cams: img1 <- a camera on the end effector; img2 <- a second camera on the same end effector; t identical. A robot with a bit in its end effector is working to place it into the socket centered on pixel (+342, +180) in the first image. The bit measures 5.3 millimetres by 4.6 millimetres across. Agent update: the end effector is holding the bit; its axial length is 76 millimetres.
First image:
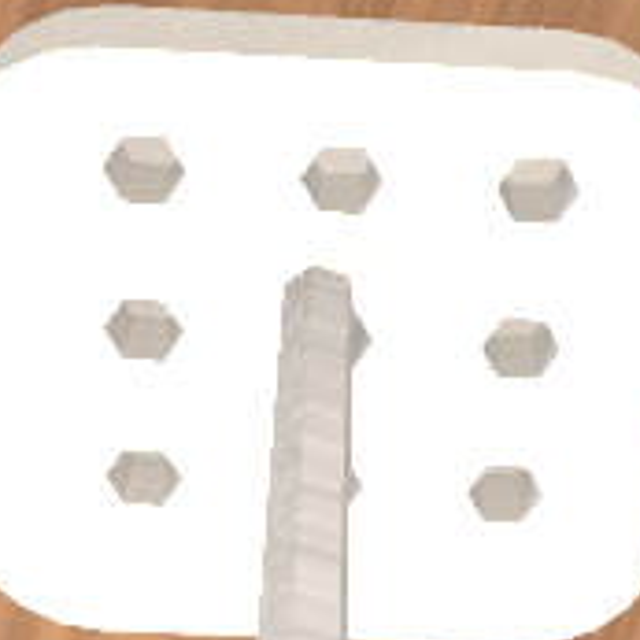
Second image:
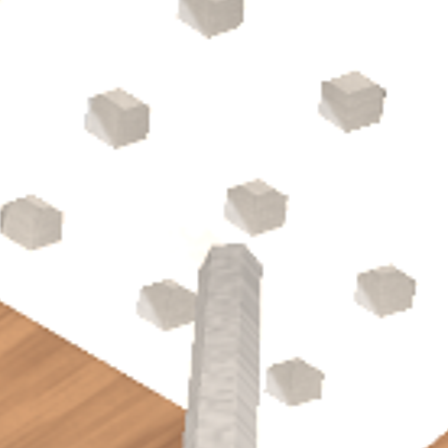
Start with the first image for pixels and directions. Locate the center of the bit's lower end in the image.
[319, 292]

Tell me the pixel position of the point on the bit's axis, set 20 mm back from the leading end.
[310, 479]

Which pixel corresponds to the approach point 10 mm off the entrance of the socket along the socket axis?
[339, 249]

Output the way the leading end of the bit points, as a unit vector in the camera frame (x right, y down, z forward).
[-0.01, -0.54, 0.84]

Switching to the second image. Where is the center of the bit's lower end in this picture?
[230, 265]

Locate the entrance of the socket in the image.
[166, 305]

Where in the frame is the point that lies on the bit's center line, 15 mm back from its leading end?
[224, 371]

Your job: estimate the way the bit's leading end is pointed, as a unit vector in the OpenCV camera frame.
[-0.04, -0.47, 0.88]

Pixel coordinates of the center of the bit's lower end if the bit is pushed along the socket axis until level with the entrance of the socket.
[232, 253]

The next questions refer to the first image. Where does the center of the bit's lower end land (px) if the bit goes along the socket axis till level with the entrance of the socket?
[319, 280]

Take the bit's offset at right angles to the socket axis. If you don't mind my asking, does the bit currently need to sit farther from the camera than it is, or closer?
closer

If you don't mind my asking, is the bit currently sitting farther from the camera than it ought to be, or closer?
farther

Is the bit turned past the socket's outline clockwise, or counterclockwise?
clockwise

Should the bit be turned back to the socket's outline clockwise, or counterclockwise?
counterclockwise

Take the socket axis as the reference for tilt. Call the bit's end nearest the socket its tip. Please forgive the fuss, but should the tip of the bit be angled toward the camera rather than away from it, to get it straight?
No

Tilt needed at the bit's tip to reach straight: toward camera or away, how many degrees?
Away, 5°

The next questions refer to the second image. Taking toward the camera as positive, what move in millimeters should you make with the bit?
-6 mm

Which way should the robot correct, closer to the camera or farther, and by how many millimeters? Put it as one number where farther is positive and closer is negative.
+6 mm
